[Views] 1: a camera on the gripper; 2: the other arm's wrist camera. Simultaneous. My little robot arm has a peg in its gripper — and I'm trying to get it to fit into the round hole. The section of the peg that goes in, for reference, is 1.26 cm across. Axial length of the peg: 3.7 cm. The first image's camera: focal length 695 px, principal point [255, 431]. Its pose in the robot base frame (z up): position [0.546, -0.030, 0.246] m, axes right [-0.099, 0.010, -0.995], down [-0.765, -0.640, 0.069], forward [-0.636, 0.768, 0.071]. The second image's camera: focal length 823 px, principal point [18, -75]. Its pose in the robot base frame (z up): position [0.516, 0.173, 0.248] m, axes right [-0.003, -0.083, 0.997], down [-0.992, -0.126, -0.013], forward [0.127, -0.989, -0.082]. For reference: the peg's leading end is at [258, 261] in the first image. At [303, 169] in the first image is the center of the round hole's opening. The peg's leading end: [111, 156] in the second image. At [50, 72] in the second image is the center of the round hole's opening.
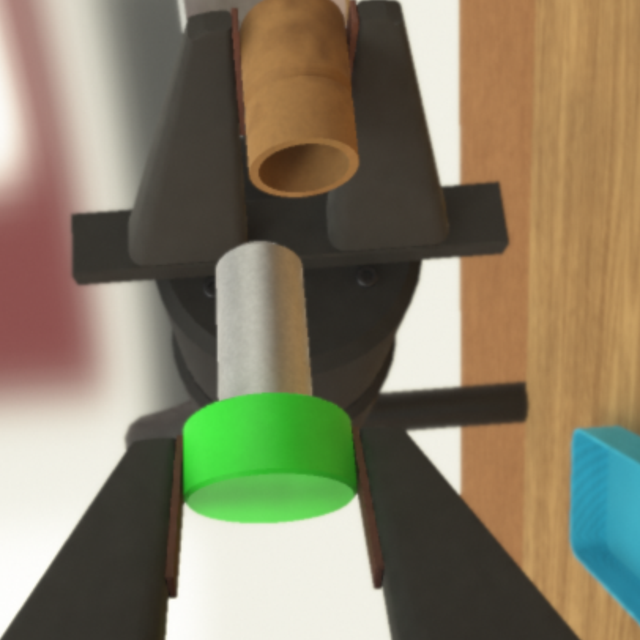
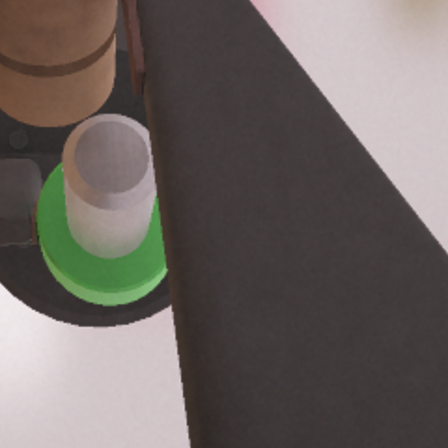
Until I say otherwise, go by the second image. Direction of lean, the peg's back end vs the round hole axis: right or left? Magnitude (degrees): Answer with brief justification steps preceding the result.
Tip at [111, 156]
30 mm back along its center line: [107, 221]
If it were straight, that would be at [107, 267]
The difference has a component of 1.5 px right
At about 6.53 px/mm, that's 1.5 / 6.53 = 0.2 mm
Its back end leans asin(0.2 / 30) = 0° that way
=> 0 degrees
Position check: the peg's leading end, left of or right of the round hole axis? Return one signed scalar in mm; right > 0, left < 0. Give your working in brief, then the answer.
Tip at [111, 156], round hole at [50, 72]
Gap along the axis ≈ 11.4 mm
Pushed straight in, it lands at [113, 102]
Its miss has a component of 63.6 px right
Scale that way ≈ 8.34 px/mm
Offset = 63.6 / 8.34 = 7.6 mm
=> 7.6
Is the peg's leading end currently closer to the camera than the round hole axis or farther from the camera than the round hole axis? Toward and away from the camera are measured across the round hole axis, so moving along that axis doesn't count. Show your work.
The second image: tip at [111, 156], round hole at [50, 72]
The first image: tip at [258, 261], round hole at [303, 169]
Let g be the gap along the axis, d the offset away from the second image's camera, and s the offset to the right in the second image
s ≈ 7.6 mm
In the second image it looks 10.7 mm out along the axis: 0.62 g - 0.78 d + 0.05 s = 10.7
In the first image it looks 11.9 mm out along the axis: 0.87 g - 0.49 d - 0.02 s = 11.9
Solving: g = 11.6 mm, d = -4.0 mm
=> closer
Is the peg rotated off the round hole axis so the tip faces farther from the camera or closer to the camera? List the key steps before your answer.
Tip at [111, 156]
30 mm back along its center line: [107, 221]
If it were straight, that would be at [107, 267]
The difference has a component of 43.7 px farther from the camera
At about 6.19 px/mm, that's 43.7 / 6.19 = 7.1 mm
Its back end leans asin(7.1 / 30) = 14° that way, so its tip points closer to the camera
=> closer
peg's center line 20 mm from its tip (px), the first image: [264, 382]
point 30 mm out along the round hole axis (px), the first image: [321, 373]
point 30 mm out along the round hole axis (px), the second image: [55, 201]
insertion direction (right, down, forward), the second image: [-0.05, -0.75, -0.66]
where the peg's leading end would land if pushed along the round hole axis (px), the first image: [253, 189]
